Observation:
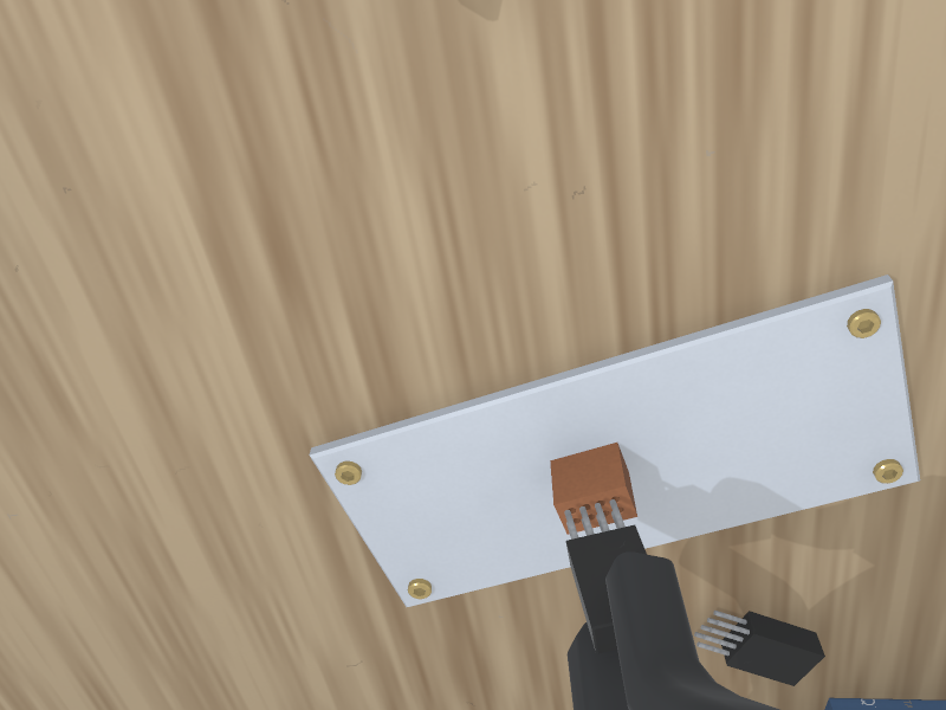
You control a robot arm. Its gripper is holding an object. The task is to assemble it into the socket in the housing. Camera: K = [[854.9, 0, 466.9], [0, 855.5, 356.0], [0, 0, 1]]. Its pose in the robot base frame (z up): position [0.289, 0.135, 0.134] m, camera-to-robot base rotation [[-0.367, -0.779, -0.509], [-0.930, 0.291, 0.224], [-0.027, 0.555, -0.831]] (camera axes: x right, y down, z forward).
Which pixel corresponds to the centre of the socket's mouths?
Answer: (595, 510)

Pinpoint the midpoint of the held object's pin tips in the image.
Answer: (590, 512)

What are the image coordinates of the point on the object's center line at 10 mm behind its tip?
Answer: (606, 556)

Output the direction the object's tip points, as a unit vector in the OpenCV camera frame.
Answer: [-0.12, -0.54, 0.83]

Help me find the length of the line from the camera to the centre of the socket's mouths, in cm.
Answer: 14.9 cm

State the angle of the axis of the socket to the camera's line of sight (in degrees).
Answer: 44°

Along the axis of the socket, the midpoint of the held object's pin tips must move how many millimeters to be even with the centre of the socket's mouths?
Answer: 3 mm

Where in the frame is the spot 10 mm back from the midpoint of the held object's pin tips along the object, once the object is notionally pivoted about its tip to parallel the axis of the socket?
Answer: (596, 557)

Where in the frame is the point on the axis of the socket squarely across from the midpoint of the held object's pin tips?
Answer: (597, 522)

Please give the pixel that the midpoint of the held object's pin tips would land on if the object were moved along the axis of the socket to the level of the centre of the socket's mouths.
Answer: (589, 500)

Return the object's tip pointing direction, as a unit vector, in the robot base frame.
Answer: [0.04, 0.14, -0.99]

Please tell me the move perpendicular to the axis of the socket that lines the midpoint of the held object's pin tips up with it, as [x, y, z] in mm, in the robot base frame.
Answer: [-2.7, -0.3, 0.0]

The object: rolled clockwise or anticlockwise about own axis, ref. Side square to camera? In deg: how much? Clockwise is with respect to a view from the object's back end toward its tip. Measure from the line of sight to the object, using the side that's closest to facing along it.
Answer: Clockwise, 7°

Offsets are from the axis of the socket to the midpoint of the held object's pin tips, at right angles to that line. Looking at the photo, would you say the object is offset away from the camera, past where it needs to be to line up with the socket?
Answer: No

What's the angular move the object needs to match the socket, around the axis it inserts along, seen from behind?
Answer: 10 degrees counterclockwise

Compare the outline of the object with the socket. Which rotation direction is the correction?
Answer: Counterclockwise

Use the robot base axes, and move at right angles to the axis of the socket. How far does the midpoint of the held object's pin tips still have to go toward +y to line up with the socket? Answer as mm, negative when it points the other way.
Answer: 0

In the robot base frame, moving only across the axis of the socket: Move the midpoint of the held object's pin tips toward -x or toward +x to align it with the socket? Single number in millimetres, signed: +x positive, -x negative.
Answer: -3

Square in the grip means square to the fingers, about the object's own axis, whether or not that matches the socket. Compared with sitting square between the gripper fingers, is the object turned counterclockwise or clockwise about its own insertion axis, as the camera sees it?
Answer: Counterclockwise

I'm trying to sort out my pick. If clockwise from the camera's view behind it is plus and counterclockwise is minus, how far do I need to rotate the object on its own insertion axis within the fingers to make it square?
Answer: 26°

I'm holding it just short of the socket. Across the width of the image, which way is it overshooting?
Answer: To the left.

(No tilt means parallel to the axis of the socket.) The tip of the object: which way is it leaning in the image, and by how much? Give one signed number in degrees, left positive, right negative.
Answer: 8°

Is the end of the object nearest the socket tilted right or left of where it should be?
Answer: left

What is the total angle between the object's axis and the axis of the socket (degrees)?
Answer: 8°
